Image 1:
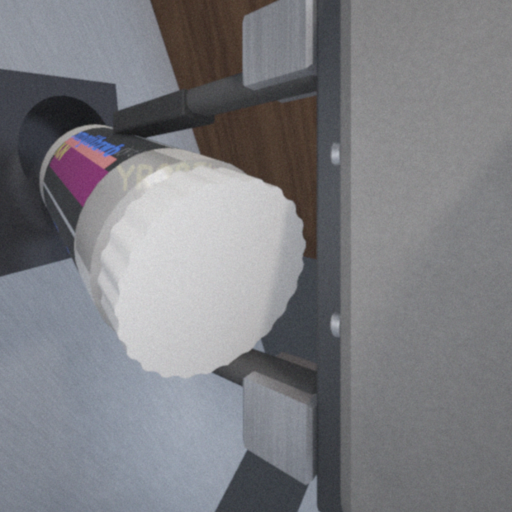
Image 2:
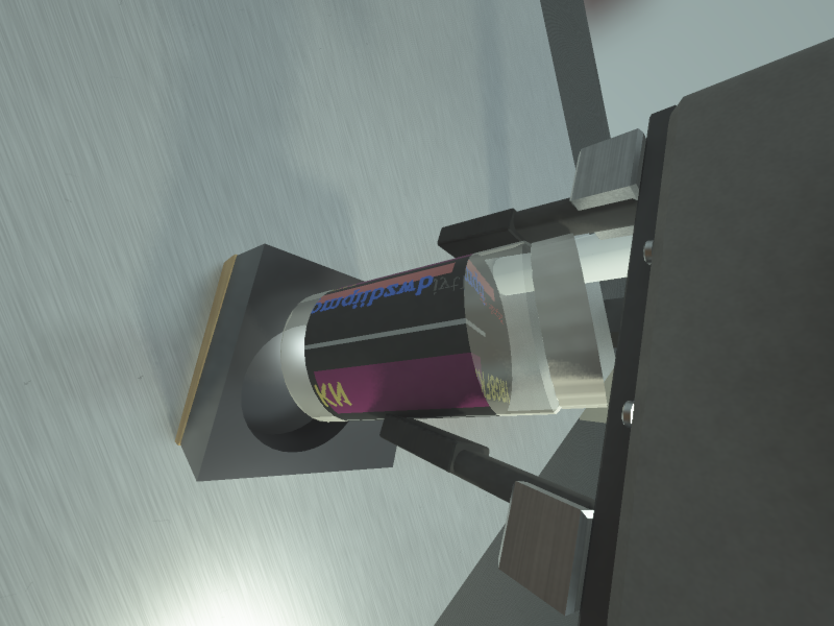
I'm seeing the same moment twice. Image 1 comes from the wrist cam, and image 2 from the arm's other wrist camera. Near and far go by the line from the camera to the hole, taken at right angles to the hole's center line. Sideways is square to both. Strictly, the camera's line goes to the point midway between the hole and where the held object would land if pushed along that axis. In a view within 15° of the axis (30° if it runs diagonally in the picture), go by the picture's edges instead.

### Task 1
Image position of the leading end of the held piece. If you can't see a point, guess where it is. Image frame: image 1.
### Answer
(93, 179)
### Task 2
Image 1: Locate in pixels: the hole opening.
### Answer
(70, 151)
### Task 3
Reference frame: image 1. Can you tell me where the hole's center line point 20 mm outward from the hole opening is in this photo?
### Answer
(90, 146)
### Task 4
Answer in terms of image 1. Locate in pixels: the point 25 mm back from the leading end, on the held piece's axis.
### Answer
(108, 192)
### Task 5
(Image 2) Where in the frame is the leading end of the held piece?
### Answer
(328, 356)
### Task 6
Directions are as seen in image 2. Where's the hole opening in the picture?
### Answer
(309, 387)
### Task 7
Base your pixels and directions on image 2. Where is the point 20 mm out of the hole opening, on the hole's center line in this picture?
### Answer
(329, 395)
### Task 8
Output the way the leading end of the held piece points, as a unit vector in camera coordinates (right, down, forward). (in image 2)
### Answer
[-0.88, 0.17, 0.43]
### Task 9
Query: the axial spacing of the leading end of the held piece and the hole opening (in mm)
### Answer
15.7
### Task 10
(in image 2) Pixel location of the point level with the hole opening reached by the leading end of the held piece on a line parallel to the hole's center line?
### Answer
(313, 352)
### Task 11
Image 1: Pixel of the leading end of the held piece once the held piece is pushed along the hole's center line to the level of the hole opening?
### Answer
(77, 180)
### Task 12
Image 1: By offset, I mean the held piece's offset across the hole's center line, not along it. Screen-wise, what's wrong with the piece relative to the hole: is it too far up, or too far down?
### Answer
It's too far down on the screen.
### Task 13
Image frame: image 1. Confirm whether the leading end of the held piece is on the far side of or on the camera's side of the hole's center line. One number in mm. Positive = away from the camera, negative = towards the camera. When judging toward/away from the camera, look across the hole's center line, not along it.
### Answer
1.1
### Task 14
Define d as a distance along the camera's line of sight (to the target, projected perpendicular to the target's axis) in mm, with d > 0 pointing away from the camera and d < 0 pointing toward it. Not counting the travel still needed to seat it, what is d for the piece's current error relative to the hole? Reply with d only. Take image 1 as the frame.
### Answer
1.1
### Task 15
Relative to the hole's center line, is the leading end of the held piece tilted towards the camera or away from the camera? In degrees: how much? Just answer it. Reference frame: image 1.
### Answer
20° away
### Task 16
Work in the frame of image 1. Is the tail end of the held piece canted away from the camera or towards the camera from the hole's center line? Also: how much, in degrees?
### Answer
20° towards
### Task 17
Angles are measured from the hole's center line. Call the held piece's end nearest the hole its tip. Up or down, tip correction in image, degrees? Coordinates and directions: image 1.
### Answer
Down 14°
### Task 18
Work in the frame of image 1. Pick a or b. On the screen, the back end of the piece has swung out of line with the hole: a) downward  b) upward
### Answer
a
